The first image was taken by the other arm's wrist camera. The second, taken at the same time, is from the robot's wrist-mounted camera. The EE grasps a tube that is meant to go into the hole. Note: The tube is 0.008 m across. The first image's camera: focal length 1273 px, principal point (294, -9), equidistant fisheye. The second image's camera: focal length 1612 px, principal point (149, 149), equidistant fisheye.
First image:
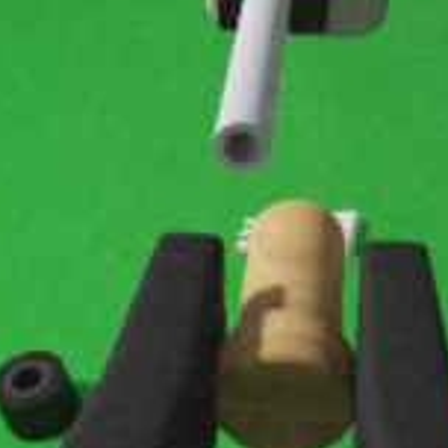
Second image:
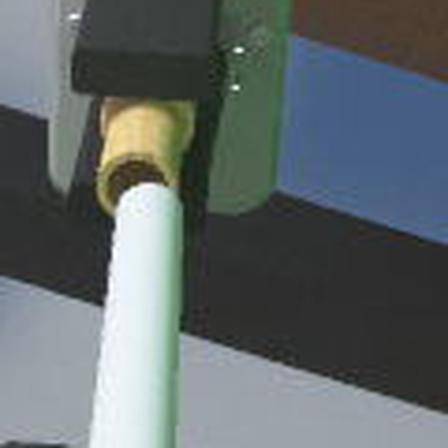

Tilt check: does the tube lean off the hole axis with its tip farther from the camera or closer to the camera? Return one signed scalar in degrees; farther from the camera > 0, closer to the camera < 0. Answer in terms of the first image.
-2
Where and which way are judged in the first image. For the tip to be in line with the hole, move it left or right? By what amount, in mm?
right, 8.6 mm
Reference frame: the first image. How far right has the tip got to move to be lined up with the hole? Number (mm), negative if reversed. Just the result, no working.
+8.6
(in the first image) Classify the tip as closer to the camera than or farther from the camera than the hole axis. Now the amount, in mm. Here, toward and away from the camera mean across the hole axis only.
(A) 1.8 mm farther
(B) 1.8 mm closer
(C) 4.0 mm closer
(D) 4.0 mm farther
D
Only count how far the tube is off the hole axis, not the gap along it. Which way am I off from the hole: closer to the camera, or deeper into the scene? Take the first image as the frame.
Deeper into the scene.
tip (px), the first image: (241, 147)
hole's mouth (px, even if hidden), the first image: (298, 239)
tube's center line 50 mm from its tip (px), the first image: (266, 7)
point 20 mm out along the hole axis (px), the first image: (306, 153)
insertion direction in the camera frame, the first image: [-0.05, 0.40, -0.92]
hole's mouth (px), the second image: (136, 188)
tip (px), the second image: (150, 213)
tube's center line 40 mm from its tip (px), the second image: (136, 390)
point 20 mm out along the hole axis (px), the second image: (126, 255)
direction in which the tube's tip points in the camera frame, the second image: [0.03, -0.40, 0.92]
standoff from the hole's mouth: 25.9 mm
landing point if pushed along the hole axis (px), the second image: (161, 129)
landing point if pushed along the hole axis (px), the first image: (222, 257)
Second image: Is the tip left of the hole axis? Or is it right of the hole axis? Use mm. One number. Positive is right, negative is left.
+2.1
